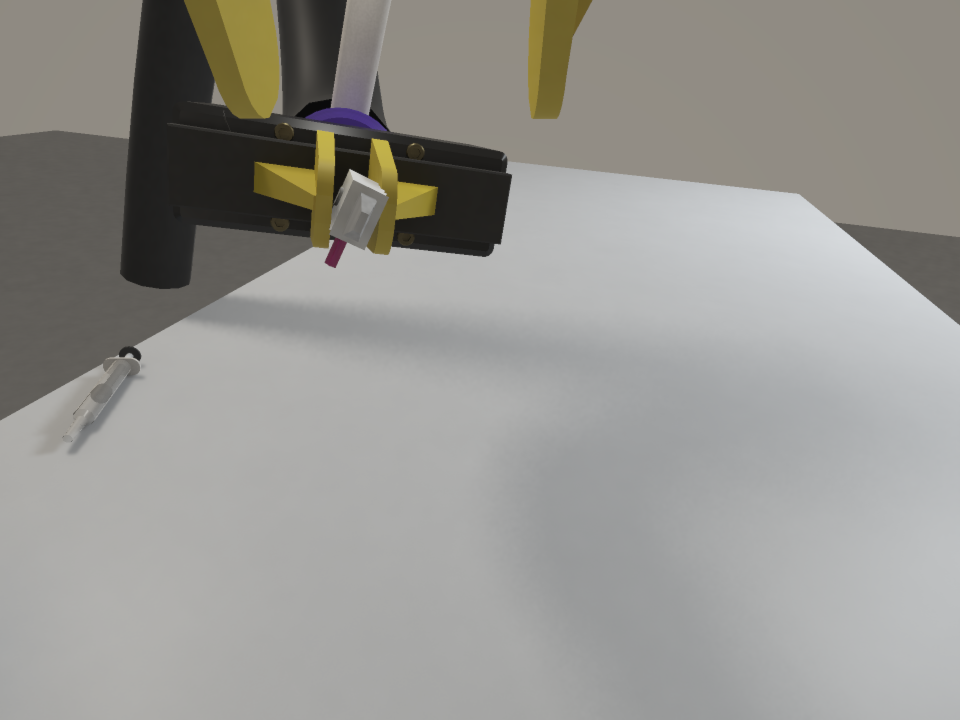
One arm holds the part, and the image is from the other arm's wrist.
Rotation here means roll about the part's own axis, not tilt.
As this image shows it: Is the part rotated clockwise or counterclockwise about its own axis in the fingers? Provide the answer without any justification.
clockwise
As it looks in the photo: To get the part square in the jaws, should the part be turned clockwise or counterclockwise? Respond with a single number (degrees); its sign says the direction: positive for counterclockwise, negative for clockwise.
+19
